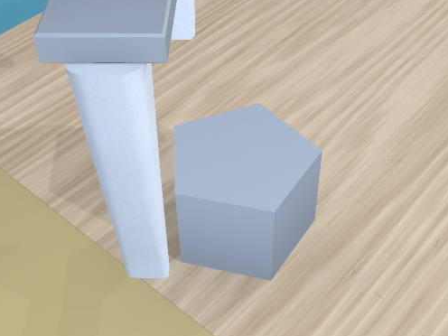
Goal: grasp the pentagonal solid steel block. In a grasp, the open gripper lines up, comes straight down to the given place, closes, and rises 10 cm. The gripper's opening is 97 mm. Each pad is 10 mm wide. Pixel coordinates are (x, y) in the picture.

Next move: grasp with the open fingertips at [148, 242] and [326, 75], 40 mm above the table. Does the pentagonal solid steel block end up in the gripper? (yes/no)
no
